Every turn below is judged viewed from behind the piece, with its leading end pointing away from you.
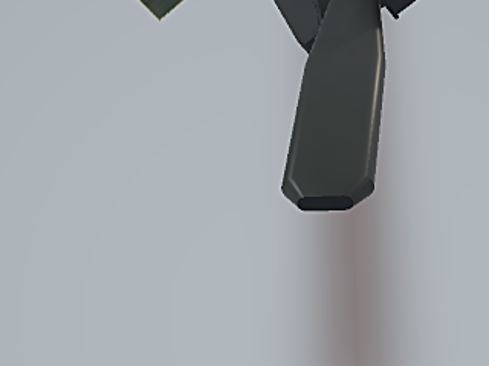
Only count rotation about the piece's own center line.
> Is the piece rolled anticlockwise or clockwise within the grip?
Anticlockwise

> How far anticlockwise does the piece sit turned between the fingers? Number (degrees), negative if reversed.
+31.4
